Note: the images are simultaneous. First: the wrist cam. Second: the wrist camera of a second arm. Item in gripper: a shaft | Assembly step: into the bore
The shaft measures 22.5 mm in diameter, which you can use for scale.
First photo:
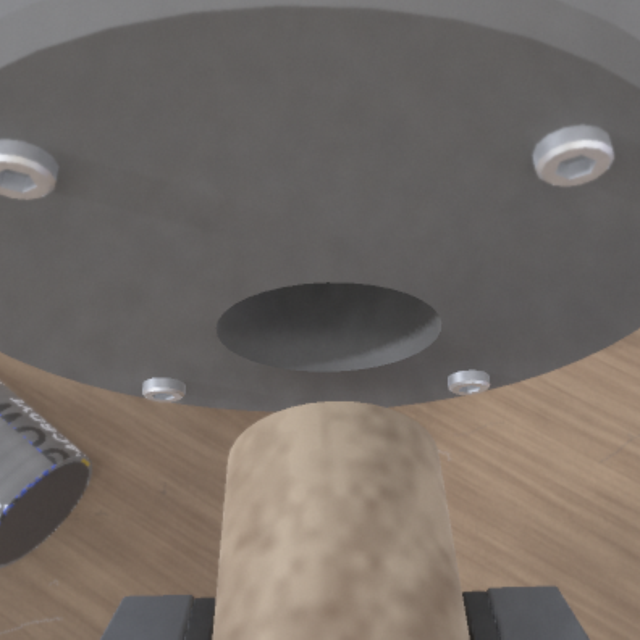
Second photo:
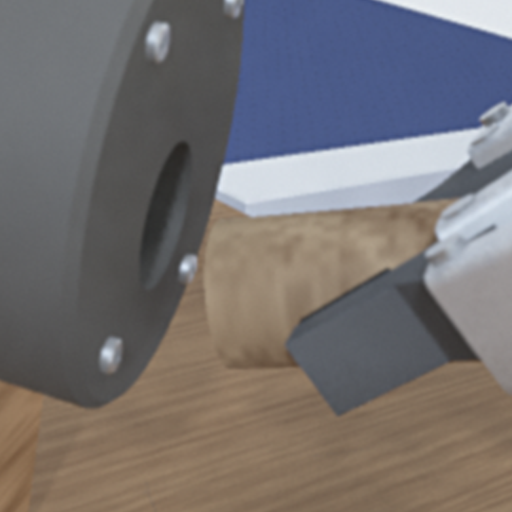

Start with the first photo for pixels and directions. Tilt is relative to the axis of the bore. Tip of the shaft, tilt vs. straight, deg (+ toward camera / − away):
-19°
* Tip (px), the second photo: (227, 293)
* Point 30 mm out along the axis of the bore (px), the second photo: (366, 267)
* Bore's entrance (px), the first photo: (329, 333)
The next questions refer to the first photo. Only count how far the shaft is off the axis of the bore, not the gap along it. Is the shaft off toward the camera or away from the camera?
away from the camera
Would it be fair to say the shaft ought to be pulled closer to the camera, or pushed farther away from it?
pulled
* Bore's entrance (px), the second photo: (166, 215)
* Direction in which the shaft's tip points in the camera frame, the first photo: [-0.03, -0.66, 0.75]
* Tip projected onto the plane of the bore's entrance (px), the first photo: (331, 366)
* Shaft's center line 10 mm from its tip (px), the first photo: (337, 556)
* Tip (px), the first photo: (333, 465)
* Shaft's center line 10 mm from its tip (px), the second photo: (294, 290)
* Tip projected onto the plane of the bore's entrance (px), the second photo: (157, 274)
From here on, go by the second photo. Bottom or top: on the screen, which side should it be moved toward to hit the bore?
top
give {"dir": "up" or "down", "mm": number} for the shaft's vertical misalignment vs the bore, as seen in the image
{"dir": "down", "mm": 8.9}
